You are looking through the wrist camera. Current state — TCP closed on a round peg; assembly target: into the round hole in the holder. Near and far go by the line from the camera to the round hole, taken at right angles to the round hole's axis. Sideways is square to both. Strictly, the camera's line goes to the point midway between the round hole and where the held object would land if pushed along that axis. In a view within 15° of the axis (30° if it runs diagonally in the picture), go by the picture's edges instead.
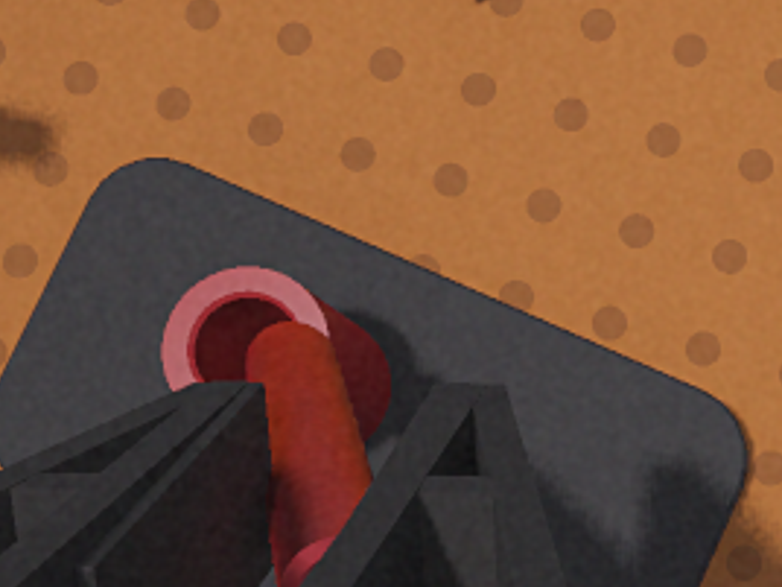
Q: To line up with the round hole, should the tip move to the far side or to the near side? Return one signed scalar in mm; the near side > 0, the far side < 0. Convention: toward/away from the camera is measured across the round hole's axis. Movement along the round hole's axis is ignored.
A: -8.1
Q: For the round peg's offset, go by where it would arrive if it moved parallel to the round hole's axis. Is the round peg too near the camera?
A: Yes
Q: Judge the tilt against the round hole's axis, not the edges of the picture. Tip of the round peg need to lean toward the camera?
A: Yes
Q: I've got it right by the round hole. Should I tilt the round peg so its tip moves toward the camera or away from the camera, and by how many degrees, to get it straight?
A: Tip toward the camera, 29°
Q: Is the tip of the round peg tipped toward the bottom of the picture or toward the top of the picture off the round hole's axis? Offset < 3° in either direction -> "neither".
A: Up
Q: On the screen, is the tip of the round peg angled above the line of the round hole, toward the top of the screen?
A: Yes
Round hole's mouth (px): (245, 348)
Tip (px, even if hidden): (291, 361)
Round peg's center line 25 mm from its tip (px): (306, 430)
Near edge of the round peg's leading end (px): (323, 374)
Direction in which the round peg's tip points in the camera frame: [-0.32, -0.31, 0.89]
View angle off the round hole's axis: 19°
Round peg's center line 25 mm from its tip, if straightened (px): (220, 322)
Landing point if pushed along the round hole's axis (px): (311, 372)
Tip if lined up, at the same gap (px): (222, 336)
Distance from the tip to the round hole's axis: 8.2 mm
